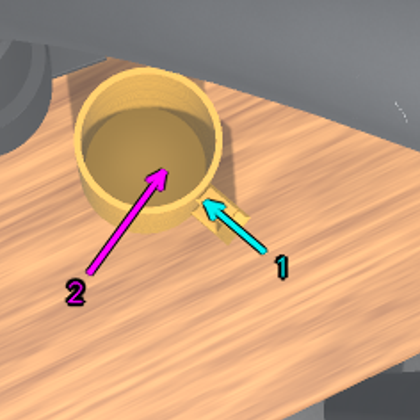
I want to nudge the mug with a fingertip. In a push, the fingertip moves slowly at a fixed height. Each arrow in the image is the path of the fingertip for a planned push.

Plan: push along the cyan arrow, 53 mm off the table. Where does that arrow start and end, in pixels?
From [263, 250] to [206, 203]

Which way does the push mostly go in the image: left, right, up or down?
left

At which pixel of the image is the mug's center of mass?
[154, 164]

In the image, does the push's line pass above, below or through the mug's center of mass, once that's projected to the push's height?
Through it

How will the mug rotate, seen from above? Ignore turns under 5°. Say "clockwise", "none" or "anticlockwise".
none
